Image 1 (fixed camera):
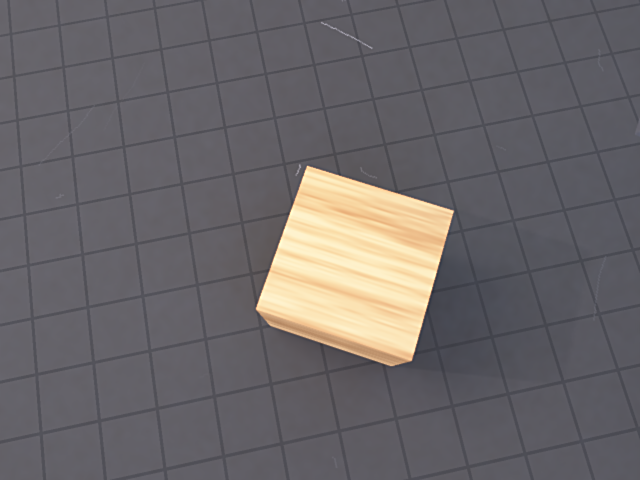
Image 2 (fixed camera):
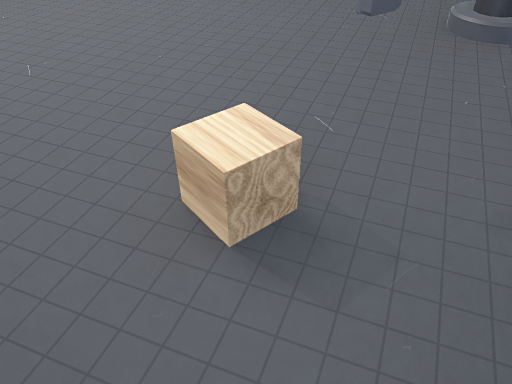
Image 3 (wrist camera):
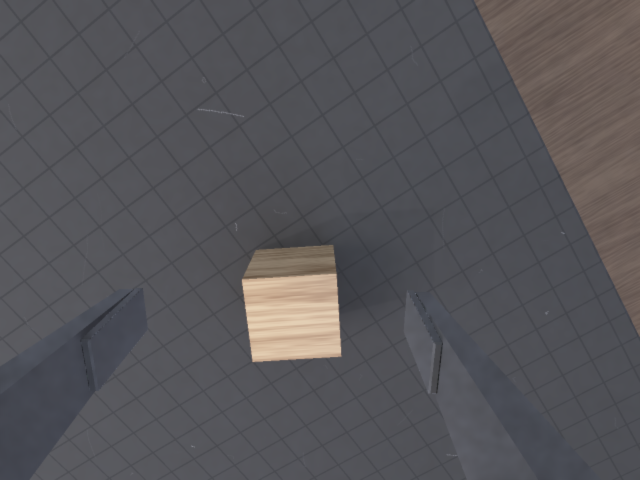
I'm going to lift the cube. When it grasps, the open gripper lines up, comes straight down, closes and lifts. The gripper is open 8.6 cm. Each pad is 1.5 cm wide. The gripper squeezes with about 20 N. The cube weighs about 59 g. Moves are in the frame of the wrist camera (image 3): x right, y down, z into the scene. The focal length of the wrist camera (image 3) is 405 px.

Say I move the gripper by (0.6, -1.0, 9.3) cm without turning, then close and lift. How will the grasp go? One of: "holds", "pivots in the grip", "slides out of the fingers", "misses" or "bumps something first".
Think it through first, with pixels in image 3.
Open fingertips: (228, 262) and (381, 264)
Their height above the table: 1.5 cm
Way in: clear.
The fingers overlap it by 3.1 cm from their tips.
Width at the pads: 4.6 cm
Once gripped, the pads press on it head-on.
Weight: about 59 g
Center of mass: (295, 299), 2.0 cm horizontally from the middle of where it's gripped
The pads can hold that.
Answer: holds
